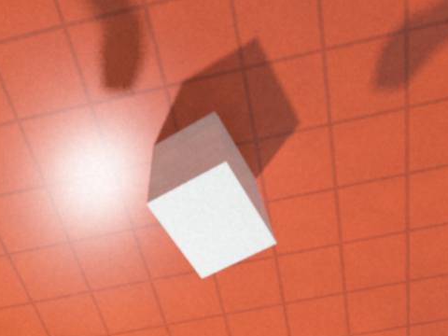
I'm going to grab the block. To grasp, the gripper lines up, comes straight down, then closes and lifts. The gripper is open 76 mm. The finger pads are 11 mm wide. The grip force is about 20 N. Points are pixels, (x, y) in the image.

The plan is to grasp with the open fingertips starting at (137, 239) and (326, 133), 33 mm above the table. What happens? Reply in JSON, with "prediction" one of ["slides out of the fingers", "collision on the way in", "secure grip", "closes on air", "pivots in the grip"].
{"prediction": "secure grip"}
